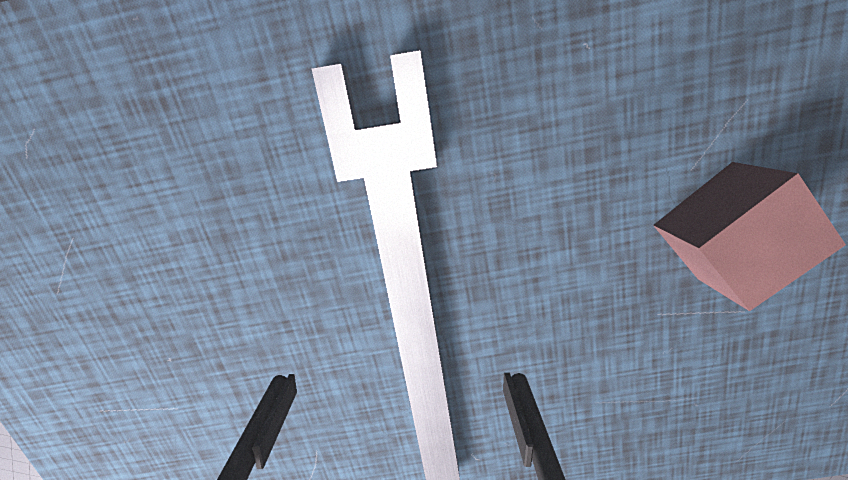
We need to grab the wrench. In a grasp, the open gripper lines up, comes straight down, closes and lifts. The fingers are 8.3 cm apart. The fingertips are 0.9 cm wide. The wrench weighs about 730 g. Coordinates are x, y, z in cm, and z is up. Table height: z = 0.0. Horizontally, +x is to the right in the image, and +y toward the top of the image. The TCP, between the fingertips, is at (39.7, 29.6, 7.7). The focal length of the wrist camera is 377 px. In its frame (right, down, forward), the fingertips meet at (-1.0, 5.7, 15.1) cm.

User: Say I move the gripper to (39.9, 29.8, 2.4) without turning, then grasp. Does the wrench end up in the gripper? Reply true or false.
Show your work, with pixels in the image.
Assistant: Open fingertips: (329, 311) and (485, 310)
Their height above the table: 2.4 cm
Way in: clear.
Between the pads: nothing. They close 1.1 cm short of it.
Answer: false
